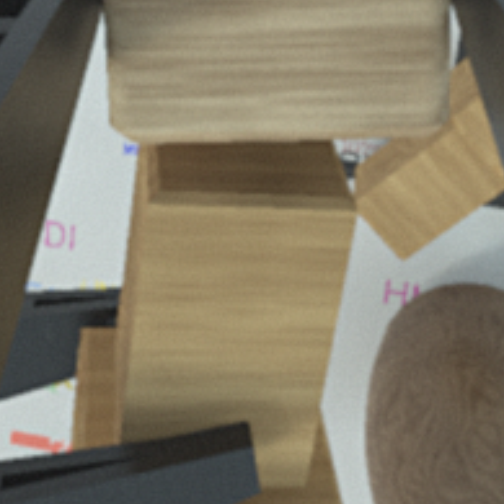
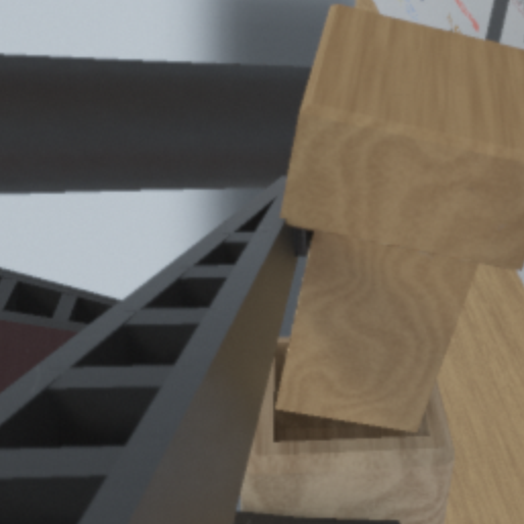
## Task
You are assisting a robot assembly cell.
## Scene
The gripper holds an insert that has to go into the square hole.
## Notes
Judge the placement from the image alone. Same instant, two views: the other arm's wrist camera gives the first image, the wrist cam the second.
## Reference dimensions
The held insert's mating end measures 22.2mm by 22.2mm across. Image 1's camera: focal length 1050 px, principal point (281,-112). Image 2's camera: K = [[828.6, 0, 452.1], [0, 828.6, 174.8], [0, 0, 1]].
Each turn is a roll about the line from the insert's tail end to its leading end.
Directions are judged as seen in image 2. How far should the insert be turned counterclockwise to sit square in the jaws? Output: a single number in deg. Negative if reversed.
2
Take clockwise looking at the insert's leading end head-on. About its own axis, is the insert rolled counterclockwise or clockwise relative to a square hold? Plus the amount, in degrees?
Counterclockwise, 2 degrees
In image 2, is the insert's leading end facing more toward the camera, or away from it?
Away
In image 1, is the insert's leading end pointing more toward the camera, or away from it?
Toward
